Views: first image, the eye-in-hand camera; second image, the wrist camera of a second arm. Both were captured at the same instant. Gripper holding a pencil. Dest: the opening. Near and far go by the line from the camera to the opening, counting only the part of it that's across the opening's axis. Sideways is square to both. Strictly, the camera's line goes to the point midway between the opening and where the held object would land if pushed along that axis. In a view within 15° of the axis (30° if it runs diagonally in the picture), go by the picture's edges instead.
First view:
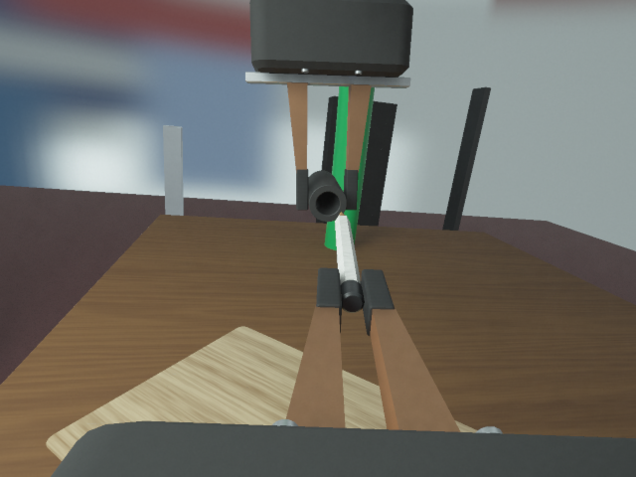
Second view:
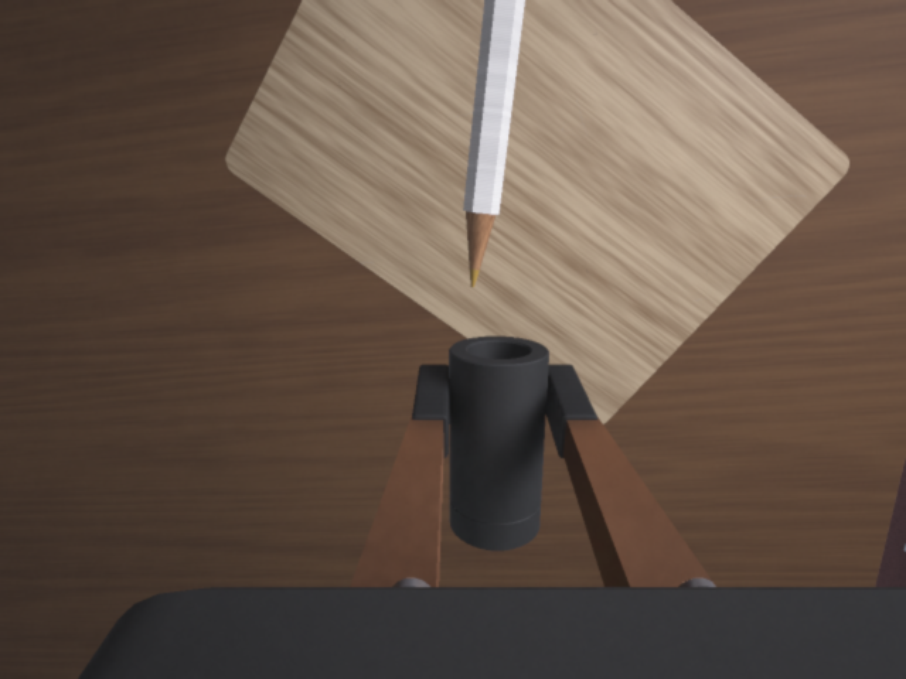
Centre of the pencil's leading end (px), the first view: (341, 212)
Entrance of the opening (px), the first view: (328, 203)
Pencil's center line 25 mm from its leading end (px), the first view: (342, 224)
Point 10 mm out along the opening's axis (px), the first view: (329, 207)
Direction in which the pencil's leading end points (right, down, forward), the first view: [0.02, -0.37, 0.93]
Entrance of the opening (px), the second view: (498, 348)
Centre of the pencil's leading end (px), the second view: (472, 287)
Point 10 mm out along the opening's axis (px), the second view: (499, 313)
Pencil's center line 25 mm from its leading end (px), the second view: (483, 189)
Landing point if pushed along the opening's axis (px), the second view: (472, 347)
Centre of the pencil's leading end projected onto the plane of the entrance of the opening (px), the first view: (338, 205)
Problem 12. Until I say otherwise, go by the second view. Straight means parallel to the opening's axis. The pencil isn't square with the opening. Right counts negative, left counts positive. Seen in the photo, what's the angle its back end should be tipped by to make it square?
6°
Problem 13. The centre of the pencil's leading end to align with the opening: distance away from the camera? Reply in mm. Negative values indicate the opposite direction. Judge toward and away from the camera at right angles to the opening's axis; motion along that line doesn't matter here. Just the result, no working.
-1.0
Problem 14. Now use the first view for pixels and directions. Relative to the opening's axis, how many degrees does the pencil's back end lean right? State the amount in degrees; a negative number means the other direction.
-5
